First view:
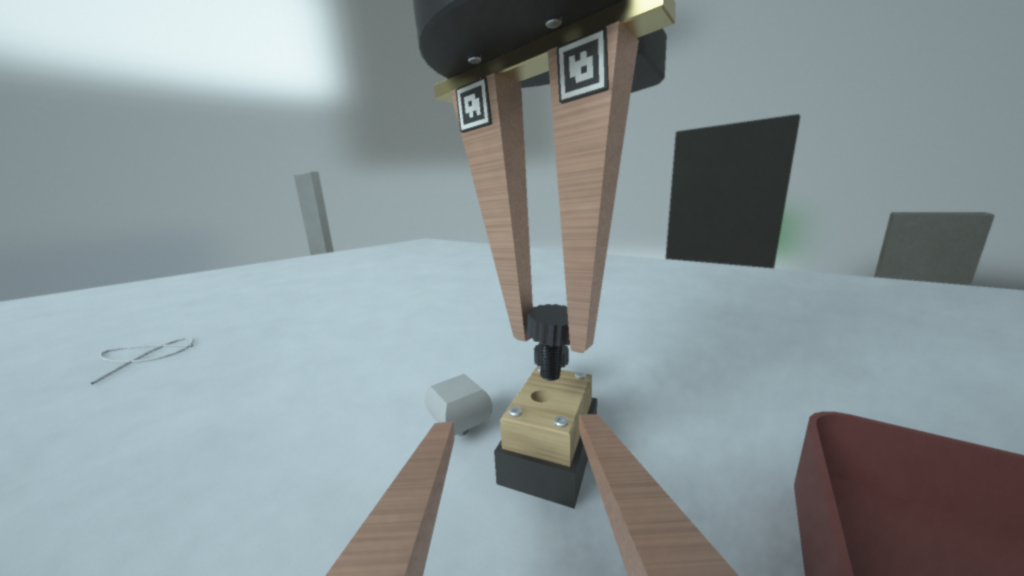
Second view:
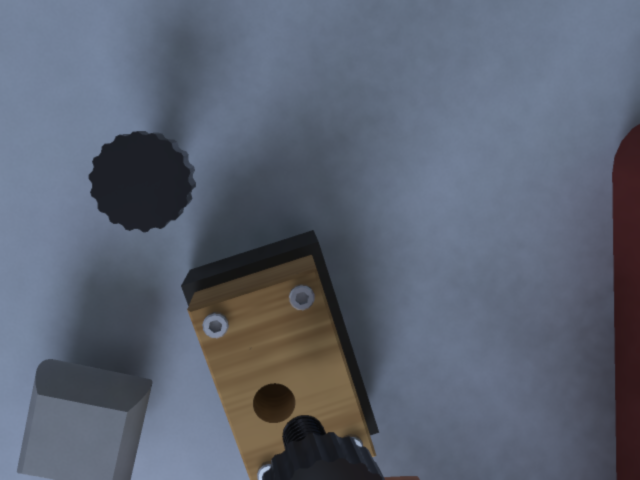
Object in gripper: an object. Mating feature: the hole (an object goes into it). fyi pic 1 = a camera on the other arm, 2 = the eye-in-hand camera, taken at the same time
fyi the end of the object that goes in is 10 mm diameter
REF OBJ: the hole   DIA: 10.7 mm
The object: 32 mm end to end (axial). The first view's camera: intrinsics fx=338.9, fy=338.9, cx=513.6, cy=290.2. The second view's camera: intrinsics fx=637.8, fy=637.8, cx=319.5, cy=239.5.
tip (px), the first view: (550, 375)
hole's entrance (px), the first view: (541, 396)
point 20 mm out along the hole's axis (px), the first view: (540, 360)
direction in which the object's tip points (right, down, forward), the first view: [-0.03, 0.94, 0.34]
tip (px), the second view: (303, 433)
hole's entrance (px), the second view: (274, 403)
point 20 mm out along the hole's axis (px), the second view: (275, 442)
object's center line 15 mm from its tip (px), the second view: (314, 468)
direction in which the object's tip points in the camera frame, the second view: [-0.18, -0.18, 0.97]
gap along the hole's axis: 14.4 mm
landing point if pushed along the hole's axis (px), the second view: (300, 406)
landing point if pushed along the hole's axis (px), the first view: (550, 401)
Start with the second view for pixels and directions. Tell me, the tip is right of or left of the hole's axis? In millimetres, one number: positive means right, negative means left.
6.4
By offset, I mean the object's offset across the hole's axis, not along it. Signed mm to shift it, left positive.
6.4 mm
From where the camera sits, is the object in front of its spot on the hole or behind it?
behind
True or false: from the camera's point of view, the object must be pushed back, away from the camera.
False
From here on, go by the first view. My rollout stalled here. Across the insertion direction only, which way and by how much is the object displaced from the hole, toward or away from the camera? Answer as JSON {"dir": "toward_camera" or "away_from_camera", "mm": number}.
{"dir": "toward_camera", "mm": 4.6}
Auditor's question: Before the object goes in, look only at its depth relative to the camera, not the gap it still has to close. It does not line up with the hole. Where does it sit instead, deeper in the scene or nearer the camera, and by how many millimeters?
Nearer the camera, 4.6 mm
